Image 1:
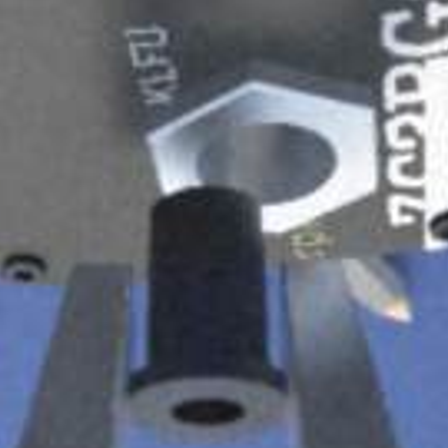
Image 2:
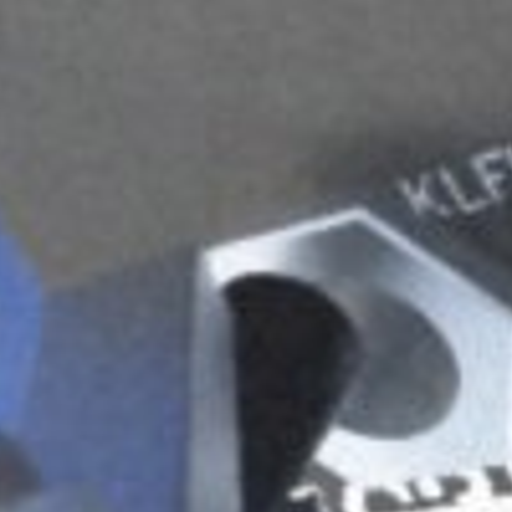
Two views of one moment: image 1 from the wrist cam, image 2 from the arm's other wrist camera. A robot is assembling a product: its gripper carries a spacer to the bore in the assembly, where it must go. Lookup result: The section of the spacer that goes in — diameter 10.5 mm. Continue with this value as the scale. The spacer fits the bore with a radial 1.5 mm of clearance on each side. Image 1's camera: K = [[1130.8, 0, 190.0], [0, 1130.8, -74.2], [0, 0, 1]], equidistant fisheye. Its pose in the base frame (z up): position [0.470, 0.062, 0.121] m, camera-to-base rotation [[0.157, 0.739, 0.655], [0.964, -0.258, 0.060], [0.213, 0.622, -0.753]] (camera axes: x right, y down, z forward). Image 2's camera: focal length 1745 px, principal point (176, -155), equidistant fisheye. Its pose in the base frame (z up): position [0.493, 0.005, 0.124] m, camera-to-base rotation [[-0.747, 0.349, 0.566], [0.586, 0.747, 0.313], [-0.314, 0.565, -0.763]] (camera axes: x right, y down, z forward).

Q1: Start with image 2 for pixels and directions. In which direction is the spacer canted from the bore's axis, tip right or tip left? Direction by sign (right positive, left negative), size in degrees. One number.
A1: 2
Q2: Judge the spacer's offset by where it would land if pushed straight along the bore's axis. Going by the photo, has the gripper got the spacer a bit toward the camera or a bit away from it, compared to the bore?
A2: A bit toward the camera, 3.5 mm.
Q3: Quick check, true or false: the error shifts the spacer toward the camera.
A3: True
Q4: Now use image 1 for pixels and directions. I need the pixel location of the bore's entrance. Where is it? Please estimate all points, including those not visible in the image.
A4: (266, 166)
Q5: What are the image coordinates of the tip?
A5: (206, 216)
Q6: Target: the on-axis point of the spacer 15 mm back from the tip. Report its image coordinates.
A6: (207, 363)
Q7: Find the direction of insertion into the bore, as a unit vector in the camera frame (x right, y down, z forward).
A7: [-0.01, -0.66, 0.75]
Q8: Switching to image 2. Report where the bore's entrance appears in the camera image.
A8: (360, 362)
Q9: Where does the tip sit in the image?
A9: (285, 340)
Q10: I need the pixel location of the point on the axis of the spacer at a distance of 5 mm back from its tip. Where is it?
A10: (250, 392)
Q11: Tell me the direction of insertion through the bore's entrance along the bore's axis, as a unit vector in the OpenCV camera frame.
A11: [0.43, -0.40, 0.81]
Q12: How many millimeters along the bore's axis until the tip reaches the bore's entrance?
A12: 5.0 mm
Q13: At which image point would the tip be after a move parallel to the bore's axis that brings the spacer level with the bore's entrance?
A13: (315, 292)
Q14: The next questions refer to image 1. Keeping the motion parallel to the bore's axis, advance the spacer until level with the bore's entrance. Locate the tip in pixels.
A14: (205, 173)
